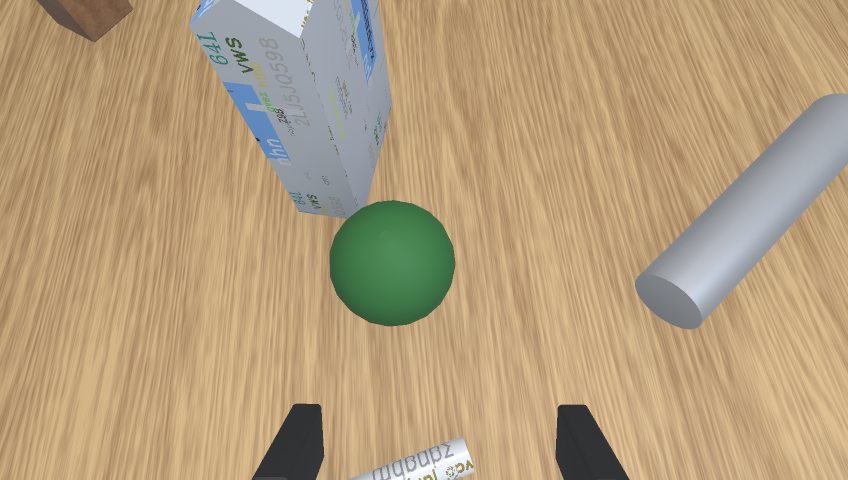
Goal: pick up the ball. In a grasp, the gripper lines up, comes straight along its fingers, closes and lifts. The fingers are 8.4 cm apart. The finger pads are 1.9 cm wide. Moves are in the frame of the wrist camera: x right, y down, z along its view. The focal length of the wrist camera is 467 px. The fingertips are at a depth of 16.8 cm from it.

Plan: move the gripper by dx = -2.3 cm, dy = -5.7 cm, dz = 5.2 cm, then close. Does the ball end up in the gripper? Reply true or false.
true
